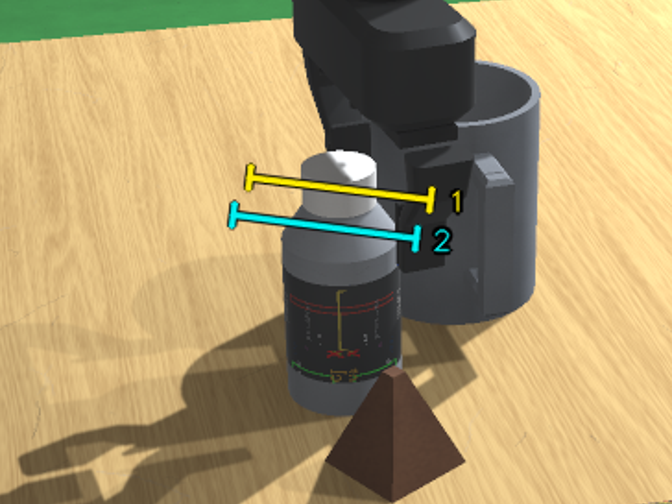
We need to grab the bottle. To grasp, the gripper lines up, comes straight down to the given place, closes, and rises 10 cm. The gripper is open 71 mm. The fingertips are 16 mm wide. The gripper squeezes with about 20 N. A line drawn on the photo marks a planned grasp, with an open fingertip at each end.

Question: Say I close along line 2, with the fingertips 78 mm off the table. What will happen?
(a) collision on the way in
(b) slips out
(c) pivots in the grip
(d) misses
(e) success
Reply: b
